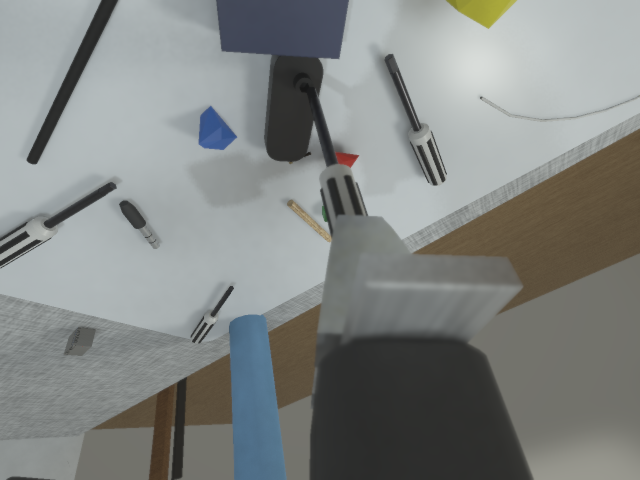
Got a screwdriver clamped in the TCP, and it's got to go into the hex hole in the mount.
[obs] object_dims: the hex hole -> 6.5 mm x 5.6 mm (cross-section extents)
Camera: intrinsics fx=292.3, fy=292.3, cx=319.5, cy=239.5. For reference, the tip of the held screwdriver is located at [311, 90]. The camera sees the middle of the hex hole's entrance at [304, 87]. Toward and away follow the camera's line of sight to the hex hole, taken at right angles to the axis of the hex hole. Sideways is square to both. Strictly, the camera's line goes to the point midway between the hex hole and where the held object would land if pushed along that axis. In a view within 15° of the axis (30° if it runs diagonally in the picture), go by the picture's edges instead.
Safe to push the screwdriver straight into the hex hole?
Not yet. Swing the screwdriver's rear end 7° right and 9° closer to the camera, pivoting on its tip. Twist it 10° clockwise, as seen from its rear end. Shift the screwdriver 2.7 mm left and 2.2 mm closer to the camera. Then push it straight in.
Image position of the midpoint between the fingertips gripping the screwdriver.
[353, 246]
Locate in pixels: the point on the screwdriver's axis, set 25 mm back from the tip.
[319, 119]
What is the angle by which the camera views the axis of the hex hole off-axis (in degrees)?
25
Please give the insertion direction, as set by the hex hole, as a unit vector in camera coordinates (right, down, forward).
[-0.23, -0.75, 0.62]
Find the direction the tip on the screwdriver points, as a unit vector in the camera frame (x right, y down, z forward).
[-0.19, -0.86, 0.46]
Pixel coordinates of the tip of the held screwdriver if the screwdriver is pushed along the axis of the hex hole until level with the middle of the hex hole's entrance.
[310, 88]
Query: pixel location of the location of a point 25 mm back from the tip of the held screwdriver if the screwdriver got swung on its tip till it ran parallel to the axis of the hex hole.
[321, 111]
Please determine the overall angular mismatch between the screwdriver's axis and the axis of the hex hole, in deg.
11
